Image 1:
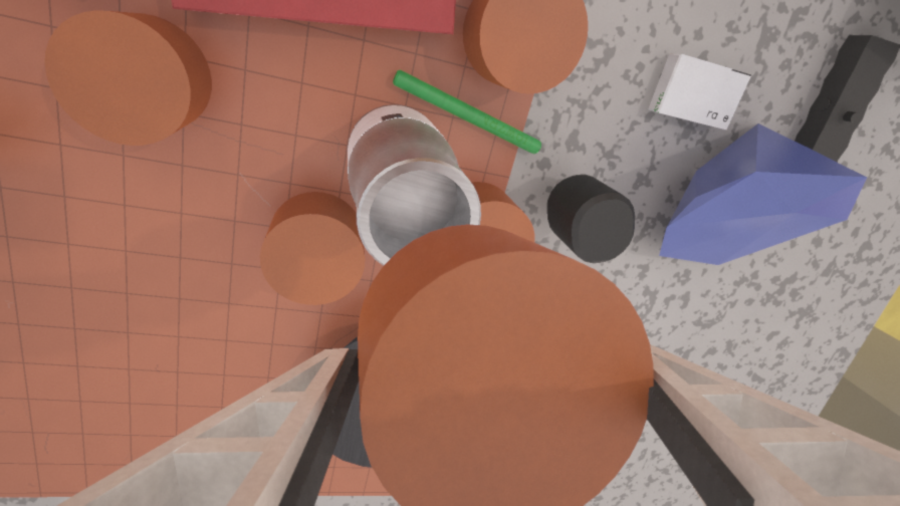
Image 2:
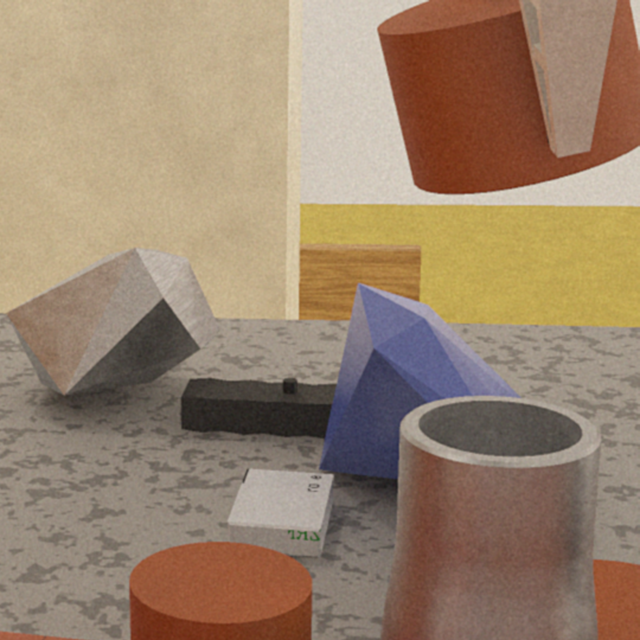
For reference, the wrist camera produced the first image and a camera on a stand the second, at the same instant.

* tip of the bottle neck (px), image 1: (420, 220)
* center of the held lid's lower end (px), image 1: (466, 330)
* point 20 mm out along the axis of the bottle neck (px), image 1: (432, 250)
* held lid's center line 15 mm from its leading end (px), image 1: (489, 362)
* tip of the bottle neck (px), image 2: (499, 427)
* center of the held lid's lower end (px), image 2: (530, 154)
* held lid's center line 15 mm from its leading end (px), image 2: (512, 70)
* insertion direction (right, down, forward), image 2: [0.04, 0.95, 0.31]
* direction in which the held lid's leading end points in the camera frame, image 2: [0.29, 0.92, 0.27]
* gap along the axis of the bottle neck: 48.9 mm
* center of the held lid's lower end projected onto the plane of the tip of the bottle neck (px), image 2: (515, 423)
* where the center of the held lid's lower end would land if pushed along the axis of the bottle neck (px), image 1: (427, 230)

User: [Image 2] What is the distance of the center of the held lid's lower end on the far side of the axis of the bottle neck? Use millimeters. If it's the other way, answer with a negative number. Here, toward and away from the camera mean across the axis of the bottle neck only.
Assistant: 2.6

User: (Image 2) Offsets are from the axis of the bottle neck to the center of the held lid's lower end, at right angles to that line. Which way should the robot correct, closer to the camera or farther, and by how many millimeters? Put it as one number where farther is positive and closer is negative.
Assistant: -2.6 mm

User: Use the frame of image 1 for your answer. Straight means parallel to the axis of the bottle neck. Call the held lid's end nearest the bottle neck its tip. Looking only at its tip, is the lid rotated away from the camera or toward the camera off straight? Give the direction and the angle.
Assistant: Away from the camera, 14°

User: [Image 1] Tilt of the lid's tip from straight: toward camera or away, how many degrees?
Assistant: Away, 14°

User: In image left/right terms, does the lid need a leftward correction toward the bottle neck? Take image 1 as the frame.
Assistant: Yes
